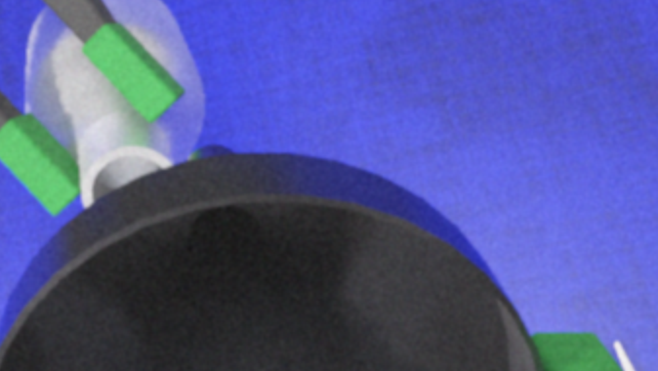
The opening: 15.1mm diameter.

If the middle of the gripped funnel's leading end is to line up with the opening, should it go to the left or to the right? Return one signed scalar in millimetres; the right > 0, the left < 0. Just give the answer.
-15.2
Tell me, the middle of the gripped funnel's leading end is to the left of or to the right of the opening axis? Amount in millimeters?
15.2 mm right
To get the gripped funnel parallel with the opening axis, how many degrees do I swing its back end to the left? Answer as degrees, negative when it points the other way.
-5
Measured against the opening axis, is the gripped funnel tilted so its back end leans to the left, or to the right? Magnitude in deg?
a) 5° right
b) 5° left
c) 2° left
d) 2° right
b
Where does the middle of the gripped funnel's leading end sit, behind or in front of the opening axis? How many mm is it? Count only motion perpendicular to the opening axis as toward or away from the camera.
7.5 mm in front
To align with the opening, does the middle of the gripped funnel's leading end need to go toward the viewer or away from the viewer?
Away
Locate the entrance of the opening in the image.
[131, 191]
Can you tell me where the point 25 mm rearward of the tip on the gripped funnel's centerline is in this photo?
[225, 242]
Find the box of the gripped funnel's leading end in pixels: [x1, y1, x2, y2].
[183, 144, 243, 198]
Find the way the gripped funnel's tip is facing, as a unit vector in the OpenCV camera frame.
[0.01, -0.33, 0.94]
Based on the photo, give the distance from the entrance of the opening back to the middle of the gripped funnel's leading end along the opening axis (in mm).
16.2
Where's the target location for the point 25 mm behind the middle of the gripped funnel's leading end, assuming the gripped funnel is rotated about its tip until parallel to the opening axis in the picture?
[240, 242]
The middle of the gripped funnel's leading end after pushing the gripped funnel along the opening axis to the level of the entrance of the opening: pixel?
[199, 135]
